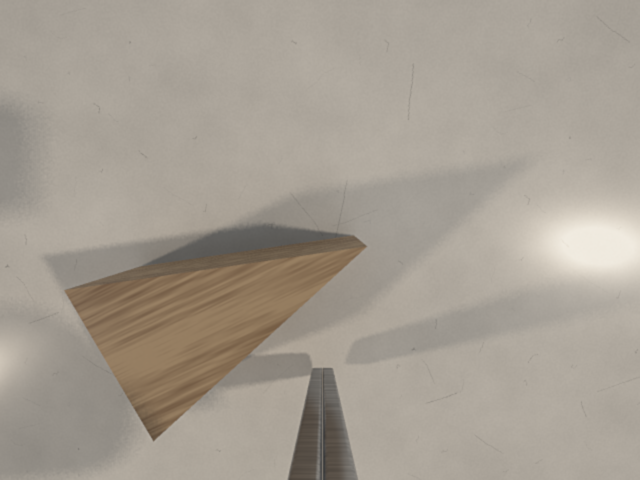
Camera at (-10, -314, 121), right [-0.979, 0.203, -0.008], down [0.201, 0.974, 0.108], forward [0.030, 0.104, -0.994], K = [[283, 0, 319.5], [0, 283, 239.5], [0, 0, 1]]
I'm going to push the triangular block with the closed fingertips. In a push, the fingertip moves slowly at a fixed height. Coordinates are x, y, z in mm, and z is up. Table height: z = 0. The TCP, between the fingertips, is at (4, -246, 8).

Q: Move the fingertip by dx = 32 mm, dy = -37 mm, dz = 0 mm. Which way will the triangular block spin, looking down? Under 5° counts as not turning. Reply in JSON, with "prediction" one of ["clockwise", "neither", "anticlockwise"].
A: {"prediction": "neither"}

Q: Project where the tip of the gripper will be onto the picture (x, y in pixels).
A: (229, 306)

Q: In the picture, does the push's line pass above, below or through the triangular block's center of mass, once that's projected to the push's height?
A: Through it

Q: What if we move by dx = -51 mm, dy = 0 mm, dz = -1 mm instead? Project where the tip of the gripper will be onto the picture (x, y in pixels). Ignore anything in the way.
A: (440, 351)

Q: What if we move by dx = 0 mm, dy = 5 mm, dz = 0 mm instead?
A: (324, 385)
